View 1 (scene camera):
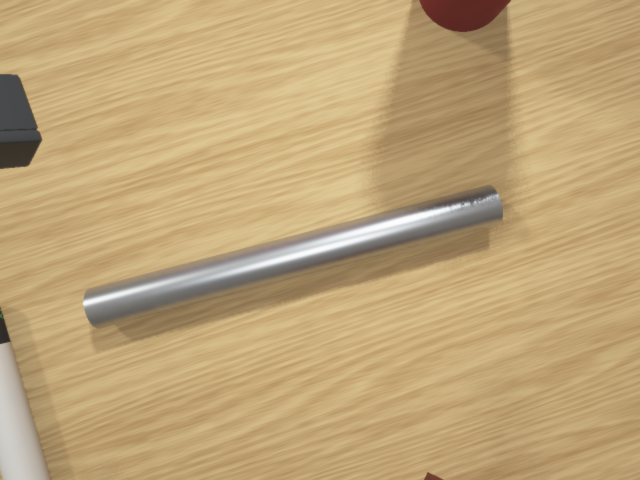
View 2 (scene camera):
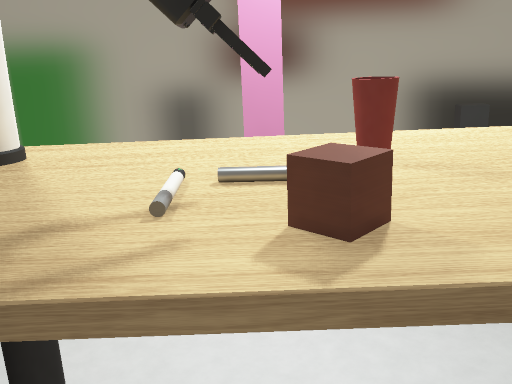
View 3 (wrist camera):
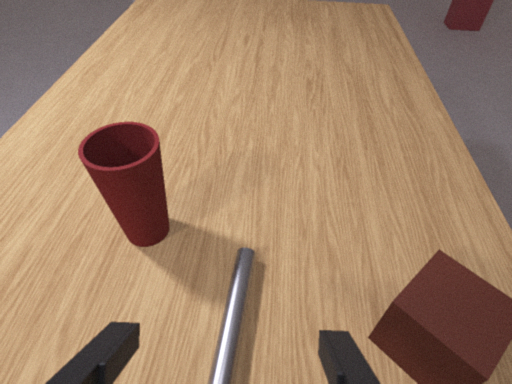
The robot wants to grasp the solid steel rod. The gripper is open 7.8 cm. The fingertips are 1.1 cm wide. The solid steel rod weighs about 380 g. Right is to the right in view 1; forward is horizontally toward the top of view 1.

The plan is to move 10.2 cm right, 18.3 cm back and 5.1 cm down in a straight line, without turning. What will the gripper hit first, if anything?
Nothing
